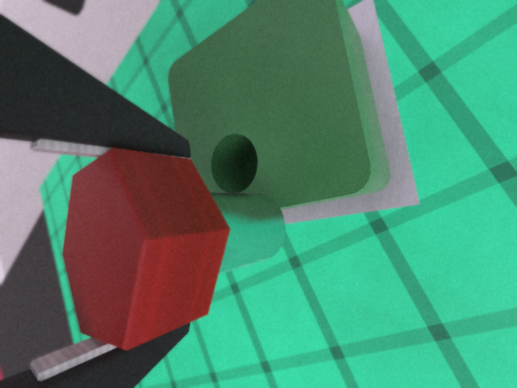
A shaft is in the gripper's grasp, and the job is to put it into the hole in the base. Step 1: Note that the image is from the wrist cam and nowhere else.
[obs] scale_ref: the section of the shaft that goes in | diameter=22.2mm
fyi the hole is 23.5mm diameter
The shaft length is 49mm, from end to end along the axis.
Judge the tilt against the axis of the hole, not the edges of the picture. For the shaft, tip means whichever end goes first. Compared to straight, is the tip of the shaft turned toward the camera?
Yes

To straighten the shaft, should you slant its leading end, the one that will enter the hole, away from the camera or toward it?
away

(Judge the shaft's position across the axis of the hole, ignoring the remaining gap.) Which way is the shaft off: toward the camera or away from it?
Toward the camera, 16.6 mm.

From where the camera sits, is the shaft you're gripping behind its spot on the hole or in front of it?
In front

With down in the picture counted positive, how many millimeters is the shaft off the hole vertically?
22.8 mm

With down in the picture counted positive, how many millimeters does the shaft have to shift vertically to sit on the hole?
-22.8 mm

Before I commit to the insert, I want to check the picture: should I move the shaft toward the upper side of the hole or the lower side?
Move it toward the upper side in the picture.

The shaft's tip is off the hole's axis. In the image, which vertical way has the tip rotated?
Down

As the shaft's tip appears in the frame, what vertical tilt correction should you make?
Tip tilted up
